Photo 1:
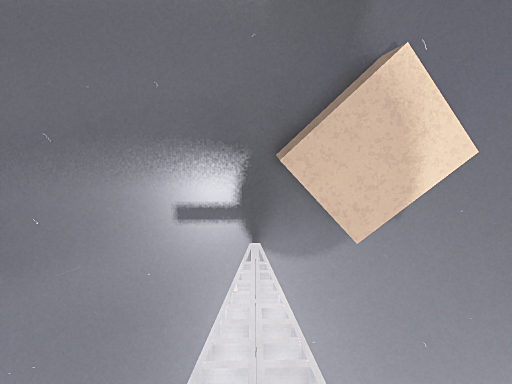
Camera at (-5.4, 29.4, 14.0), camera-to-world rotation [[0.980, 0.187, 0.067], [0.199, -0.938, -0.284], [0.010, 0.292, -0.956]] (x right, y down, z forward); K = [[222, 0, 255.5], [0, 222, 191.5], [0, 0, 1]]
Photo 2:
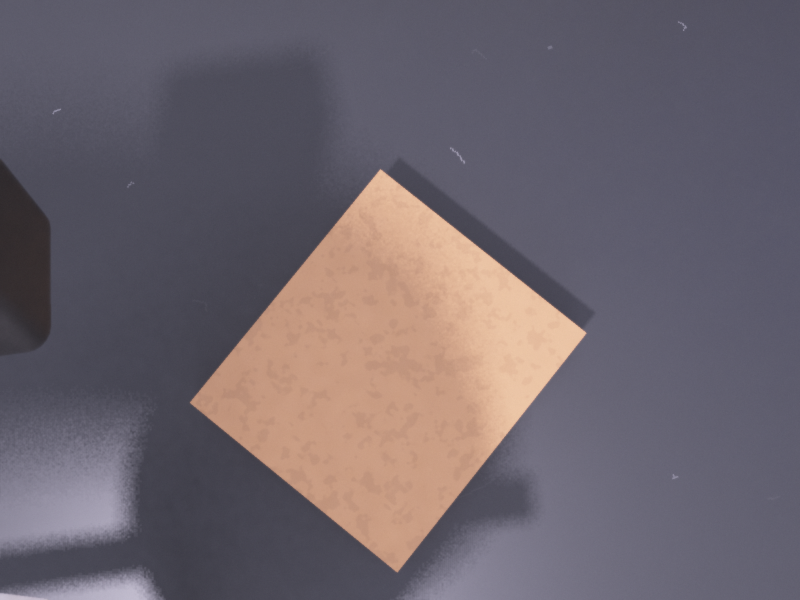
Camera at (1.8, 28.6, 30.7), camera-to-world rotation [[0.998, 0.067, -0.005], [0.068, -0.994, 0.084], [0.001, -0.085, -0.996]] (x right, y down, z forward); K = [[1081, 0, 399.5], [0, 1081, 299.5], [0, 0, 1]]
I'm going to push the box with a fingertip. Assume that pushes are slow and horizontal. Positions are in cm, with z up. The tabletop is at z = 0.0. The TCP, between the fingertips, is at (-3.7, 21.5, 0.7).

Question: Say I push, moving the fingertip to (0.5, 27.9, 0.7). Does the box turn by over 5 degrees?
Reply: No.
